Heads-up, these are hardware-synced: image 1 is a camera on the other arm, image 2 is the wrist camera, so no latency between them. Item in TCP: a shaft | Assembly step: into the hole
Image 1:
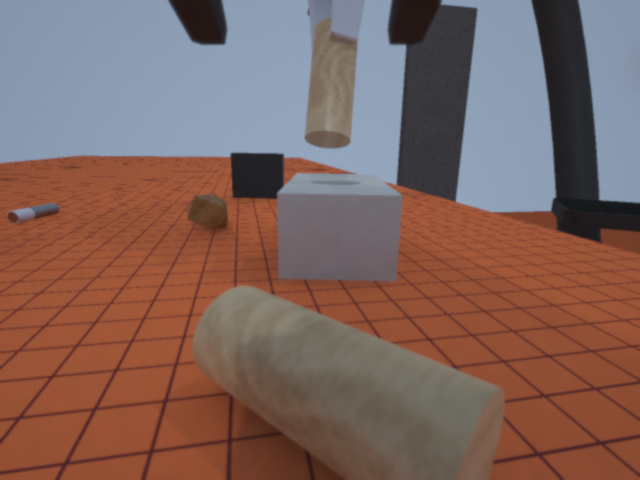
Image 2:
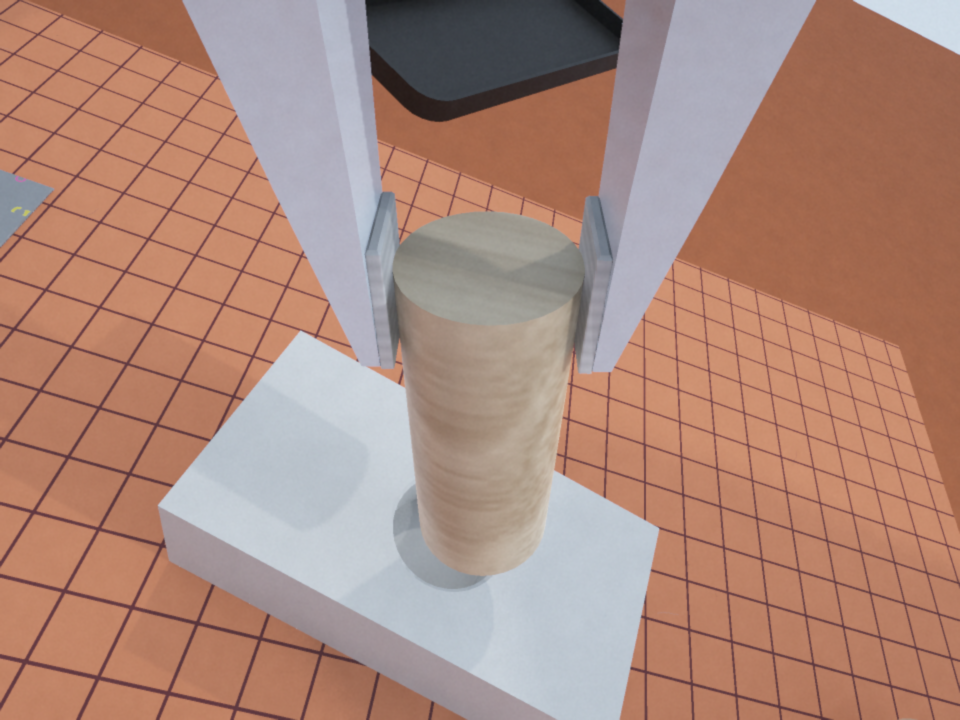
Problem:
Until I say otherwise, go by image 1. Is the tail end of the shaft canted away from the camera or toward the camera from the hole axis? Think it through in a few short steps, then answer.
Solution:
If it were straight, the shaft would be seen about 90° from end-on
It's seen about 111° from end-on
Its tail end leans 111 - 90 = 21° away from the camera, so its tip points toward the camera
=> away
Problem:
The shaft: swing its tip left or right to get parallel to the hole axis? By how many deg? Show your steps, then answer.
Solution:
Tip at (327, 140)
50 mm back along its center line: (333, 64)
If it were straight, that would be at (329, 51)
The difference has a component of 4.3 px right
At about 1.64 px/mm, that's 4.3 / 1.64 = 2.6 mm
Its tail end leans asin(2.6 / 50) = 3° that way, so its tip points left
=> right, 3 deg
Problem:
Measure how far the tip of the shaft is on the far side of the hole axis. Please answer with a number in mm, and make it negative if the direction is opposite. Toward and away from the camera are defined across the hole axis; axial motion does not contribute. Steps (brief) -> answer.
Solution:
Image 1: tip at (327, 140), hole at (335, 182)
Image 2: tip at (482, 516), hole at (450, 528)
Let g be the gap along the axis, d the offset away from image 1's camera, and s the offset to the right in image 1
s ≈ -5.6 mm
In image 1 it looks 25.6 mm out along the axis: 0.99 g + 0.1 d = 25.6
In image 2 it looks 3.7 mm across the axis (right is positive): -0.96 d - 0.27 s = 3.7
Solving: g = 26.1 mm, d = -2.3 mm
=> -2.3
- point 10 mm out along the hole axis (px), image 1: (335, 166)
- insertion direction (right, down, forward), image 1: [-0.02, 0.96, 0.26]
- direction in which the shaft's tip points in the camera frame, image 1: [-0.08, 0.99, -0.10]
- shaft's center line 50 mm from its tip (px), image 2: (486, 361)
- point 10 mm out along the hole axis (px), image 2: (462, 515)
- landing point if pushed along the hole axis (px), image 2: (449, 550)
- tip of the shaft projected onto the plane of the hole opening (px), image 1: (326, 182)
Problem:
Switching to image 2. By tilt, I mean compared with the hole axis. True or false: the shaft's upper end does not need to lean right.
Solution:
false
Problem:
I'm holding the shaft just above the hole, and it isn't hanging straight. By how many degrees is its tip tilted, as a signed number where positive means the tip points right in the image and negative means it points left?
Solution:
18°
